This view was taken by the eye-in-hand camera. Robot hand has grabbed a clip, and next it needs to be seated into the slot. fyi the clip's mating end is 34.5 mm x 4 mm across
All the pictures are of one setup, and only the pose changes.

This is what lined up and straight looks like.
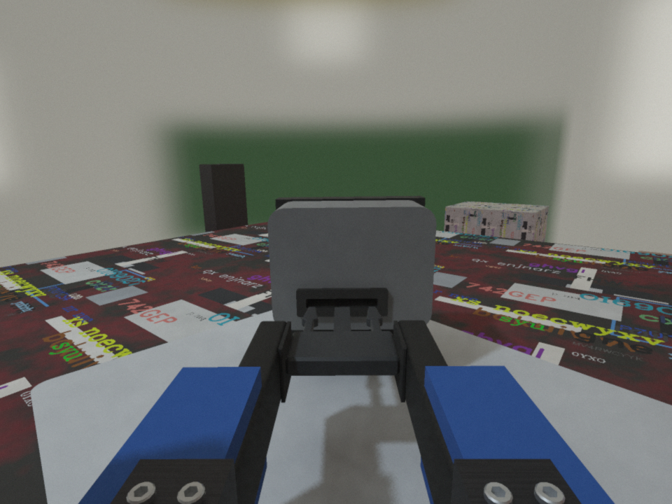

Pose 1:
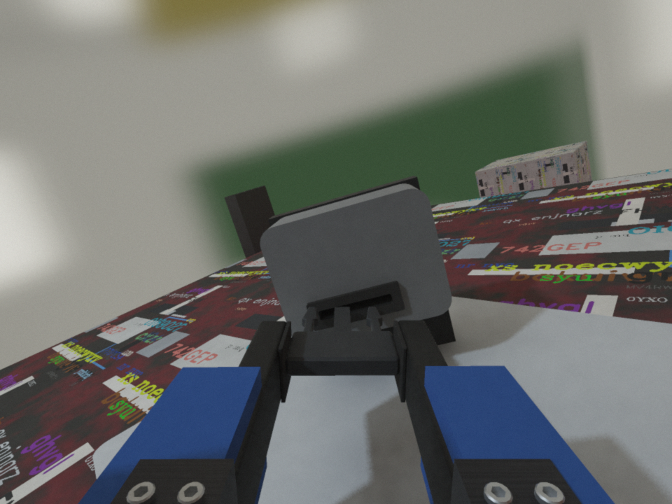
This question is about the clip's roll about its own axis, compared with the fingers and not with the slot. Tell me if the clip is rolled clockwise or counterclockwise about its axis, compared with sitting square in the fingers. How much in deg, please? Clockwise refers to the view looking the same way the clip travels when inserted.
0°
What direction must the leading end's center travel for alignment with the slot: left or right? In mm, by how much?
right, 5.9 mm
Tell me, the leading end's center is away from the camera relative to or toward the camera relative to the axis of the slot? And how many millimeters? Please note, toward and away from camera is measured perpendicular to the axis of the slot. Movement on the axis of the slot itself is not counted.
away, 1.1 mm
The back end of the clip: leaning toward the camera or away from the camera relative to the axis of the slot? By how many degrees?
toward, 1°
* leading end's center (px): x=342, y=310
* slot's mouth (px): x=355, y=307
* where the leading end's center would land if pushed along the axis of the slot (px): x=342, y=308
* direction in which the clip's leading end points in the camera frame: [0.01, -0.24, 0.97]

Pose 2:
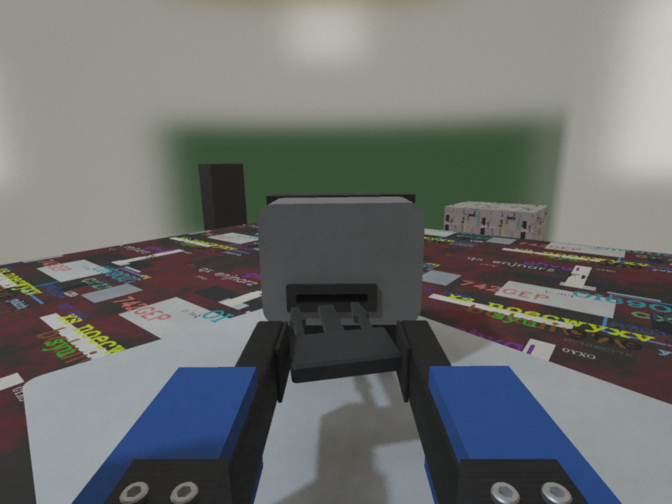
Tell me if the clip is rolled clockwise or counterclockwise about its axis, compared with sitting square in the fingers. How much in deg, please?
0°
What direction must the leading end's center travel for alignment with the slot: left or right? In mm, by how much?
right, 2.6 mm
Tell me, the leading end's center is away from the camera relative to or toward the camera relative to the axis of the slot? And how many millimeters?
away, 0.6 mm
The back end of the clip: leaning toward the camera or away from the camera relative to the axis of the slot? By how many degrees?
away, 2°
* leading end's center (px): x=325, y=308
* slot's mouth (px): x=331, y=298
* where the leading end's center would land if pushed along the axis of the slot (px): x=326, y=299
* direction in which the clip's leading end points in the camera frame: [-0.19, -0.28, 0.94]

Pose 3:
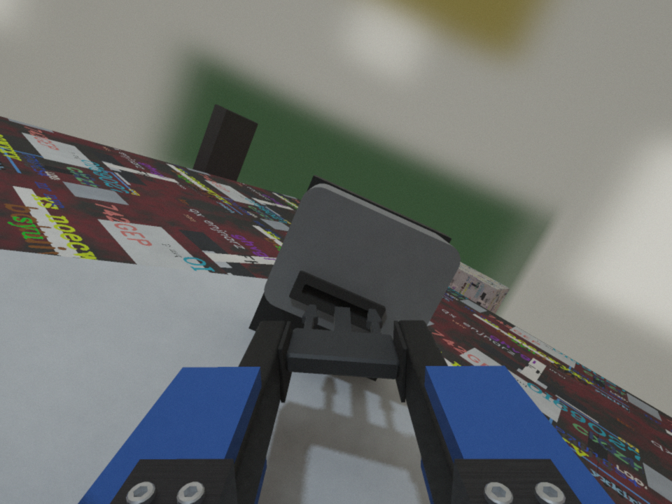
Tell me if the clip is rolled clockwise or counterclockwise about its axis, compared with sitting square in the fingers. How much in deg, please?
clockwise, 5°
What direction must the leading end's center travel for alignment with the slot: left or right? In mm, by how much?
left, 2.3 mm
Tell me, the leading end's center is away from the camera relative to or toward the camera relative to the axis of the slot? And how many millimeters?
away, 2.2 mm
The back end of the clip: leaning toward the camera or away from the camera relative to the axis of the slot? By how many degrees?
0°
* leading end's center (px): x=342, y=310
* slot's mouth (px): x=337, y=302
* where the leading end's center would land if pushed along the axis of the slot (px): x=342, y=307
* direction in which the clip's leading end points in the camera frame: [0.01, -0.24, 0.97]

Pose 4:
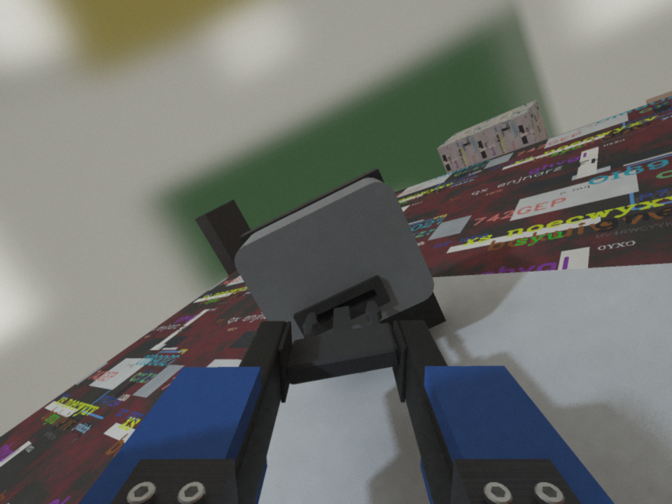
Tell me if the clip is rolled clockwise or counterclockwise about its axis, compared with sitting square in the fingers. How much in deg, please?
counterclockwise, 11°
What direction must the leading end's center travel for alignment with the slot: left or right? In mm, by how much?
0.0 mm
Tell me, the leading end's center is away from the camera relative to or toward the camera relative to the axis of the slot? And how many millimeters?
0.0 mm
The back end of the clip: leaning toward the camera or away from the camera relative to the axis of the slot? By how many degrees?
toward, 2°
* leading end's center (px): x=342, y=310
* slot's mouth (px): x=341, y=308
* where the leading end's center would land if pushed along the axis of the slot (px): x=341, y=308
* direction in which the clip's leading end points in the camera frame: [0.01, -0.24, 0.97]

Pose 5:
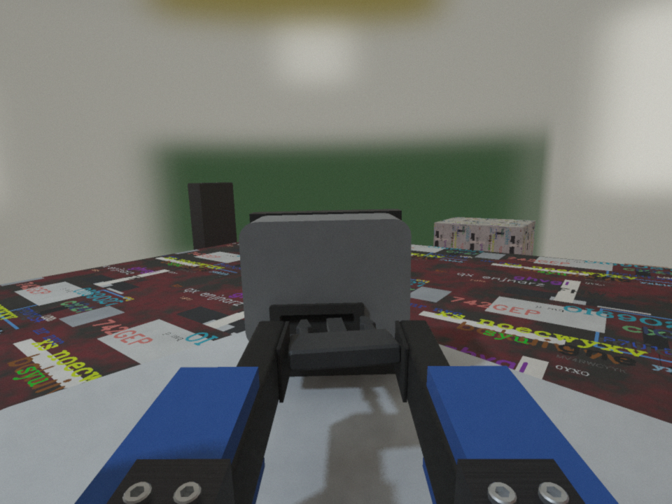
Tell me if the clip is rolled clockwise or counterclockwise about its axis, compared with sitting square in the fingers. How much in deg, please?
counterclockwise, 2°
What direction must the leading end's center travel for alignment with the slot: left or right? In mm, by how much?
left, 7.9 mm
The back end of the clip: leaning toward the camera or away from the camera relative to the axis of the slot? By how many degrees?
toward, 8°
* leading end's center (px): x=333, y=322
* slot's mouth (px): x=317, y=319
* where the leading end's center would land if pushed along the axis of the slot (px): x=333, y=319
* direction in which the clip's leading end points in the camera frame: [-0.09, -0.06, 0.99]
